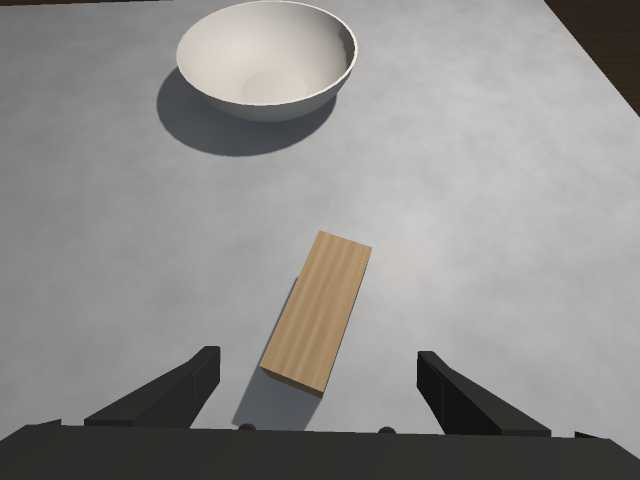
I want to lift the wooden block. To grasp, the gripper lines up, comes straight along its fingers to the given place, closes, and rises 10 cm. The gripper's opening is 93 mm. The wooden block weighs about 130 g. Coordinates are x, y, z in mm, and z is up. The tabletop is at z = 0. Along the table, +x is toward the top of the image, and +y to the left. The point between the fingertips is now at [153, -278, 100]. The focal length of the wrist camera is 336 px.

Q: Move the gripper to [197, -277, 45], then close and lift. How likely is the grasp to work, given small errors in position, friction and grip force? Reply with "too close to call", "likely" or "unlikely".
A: too close to call

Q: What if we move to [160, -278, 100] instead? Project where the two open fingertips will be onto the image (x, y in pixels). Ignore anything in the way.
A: [222, 350] and [414, 355]

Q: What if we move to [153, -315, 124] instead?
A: [296, 354] and [522, 359]
